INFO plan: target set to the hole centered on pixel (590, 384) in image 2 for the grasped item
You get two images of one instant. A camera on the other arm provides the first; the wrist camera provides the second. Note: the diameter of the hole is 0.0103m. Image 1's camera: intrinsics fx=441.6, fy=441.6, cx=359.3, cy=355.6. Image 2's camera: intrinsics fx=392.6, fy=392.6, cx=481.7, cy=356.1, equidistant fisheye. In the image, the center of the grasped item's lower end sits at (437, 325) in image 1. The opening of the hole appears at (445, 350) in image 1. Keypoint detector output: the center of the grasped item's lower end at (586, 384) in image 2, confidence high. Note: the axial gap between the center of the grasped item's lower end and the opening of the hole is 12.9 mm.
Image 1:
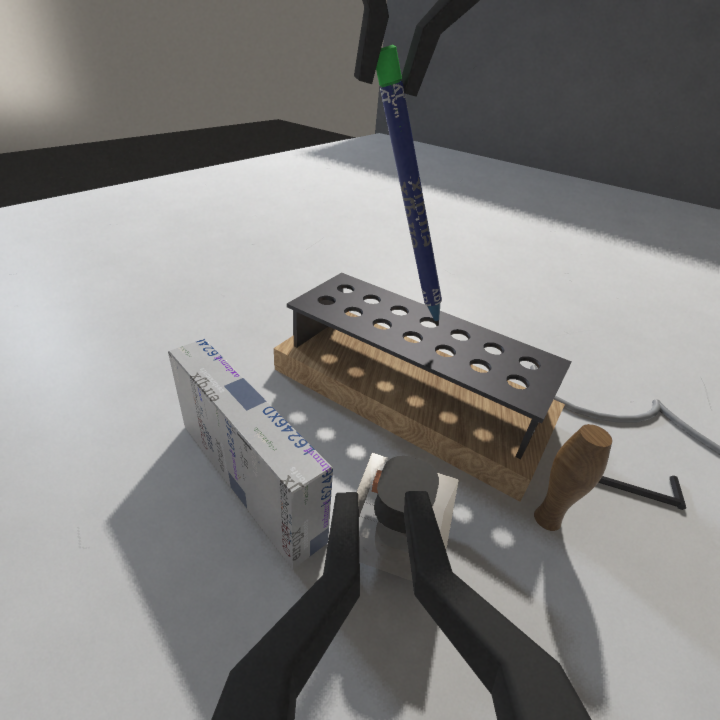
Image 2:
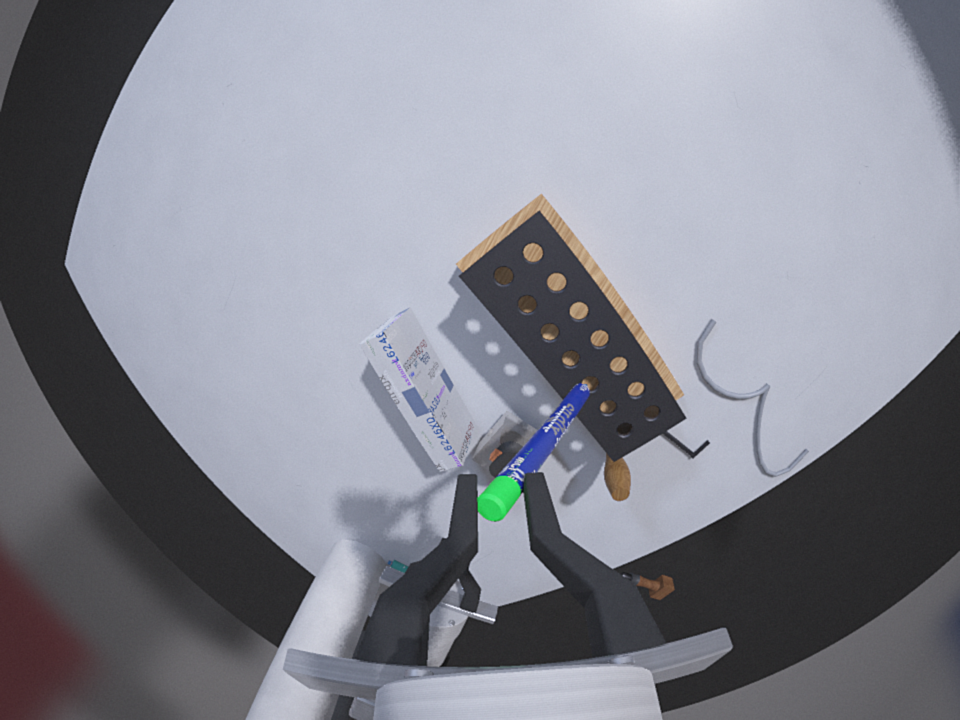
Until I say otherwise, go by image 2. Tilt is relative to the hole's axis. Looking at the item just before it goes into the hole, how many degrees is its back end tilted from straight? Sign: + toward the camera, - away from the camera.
+14°

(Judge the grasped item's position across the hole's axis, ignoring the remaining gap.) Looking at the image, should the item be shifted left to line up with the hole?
No

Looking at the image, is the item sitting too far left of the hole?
Yes

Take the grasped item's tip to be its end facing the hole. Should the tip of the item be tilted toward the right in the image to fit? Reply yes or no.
no

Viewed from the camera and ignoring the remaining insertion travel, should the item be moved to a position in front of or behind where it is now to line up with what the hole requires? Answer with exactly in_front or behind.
behind

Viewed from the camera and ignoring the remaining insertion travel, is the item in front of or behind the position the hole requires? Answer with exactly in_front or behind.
in_front
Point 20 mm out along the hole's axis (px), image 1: (452, 320)
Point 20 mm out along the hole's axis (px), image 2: (593, 401)
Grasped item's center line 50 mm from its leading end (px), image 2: (563, 415)
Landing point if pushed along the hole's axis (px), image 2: (584, 374)
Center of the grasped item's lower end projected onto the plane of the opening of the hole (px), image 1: (433, 344)
